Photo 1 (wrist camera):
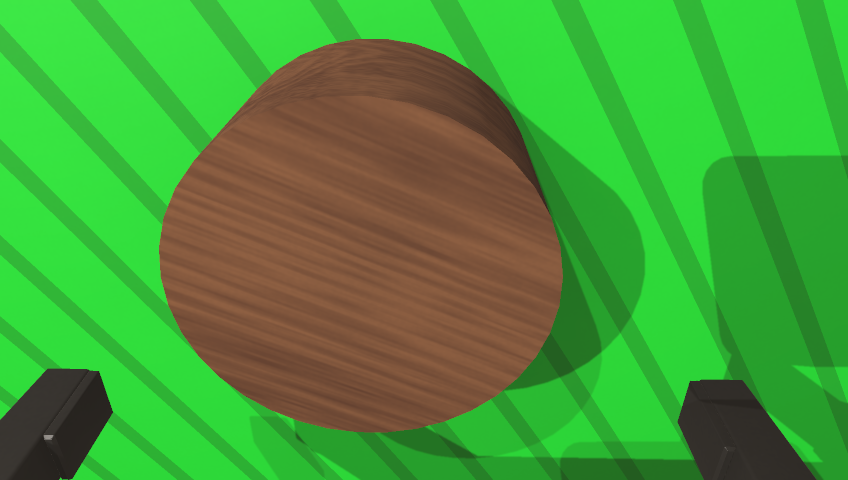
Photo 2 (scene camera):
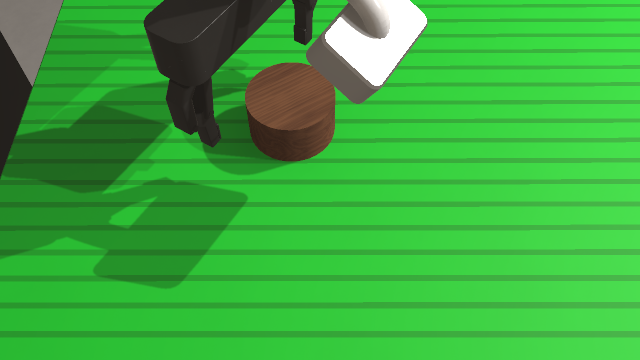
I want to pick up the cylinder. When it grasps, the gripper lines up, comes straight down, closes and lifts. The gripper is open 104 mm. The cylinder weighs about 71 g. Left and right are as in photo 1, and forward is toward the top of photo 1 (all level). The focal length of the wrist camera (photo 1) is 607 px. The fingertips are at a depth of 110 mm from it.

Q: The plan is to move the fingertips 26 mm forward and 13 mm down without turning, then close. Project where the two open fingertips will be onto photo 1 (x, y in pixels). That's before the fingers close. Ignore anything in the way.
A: (104, 232) and (686, 241)

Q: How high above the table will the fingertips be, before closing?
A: 23 mm

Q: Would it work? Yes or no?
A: Yes

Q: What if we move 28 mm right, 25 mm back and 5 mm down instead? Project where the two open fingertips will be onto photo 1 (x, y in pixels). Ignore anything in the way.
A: (284, 461) and (784, 470)
